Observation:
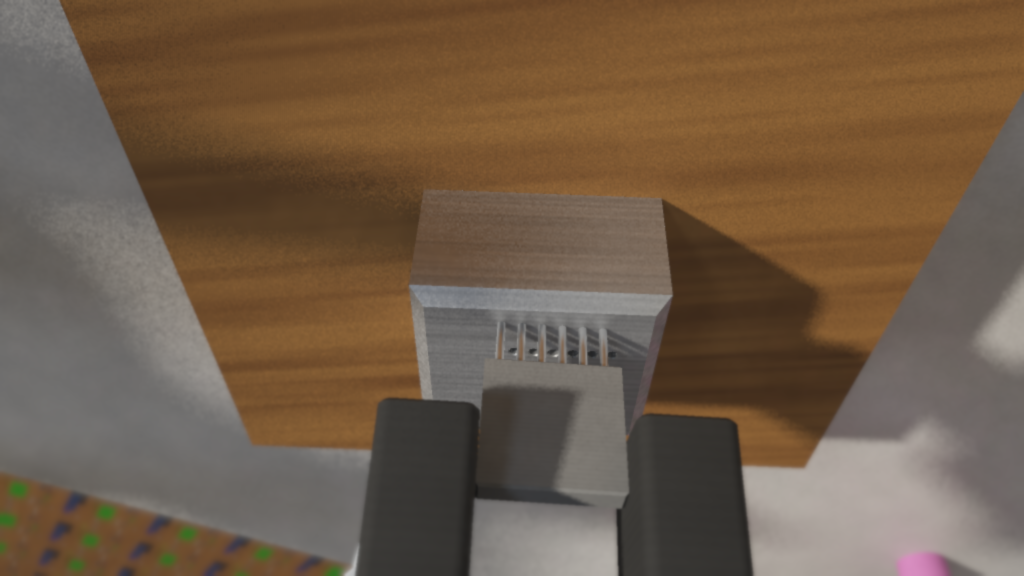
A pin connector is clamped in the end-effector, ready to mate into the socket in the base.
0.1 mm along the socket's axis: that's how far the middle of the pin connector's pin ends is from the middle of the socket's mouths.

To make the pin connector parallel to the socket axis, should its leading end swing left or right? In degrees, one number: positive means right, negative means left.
0
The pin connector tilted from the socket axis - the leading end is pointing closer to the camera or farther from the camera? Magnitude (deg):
0°
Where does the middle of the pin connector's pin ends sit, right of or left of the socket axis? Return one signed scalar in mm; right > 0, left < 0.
-1
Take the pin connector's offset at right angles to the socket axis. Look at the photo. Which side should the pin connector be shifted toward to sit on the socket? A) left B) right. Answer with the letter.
B
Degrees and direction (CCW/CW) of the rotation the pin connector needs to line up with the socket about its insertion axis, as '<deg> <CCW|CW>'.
3 CCW
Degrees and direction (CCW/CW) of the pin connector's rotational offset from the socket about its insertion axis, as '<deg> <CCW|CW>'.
3 CW
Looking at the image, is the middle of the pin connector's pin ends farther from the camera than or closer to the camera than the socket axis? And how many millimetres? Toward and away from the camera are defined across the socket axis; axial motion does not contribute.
6 mm closer
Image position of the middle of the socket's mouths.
(563, 353)
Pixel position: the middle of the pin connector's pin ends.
(552, 327)
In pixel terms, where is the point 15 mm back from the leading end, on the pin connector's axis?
(551, 431)
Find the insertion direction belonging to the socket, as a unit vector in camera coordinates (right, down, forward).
[0.04, -0.76, 0.65]
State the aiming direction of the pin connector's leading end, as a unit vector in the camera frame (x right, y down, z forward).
[0.04, -0.76, 0.65]
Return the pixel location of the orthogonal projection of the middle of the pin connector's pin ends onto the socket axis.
(563, 354)
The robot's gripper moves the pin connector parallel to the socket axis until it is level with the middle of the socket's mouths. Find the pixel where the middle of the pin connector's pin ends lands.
(552, 326)
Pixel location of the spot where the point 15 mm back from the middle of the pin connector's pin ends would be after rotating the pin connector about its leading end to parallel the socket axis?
(551, 431)
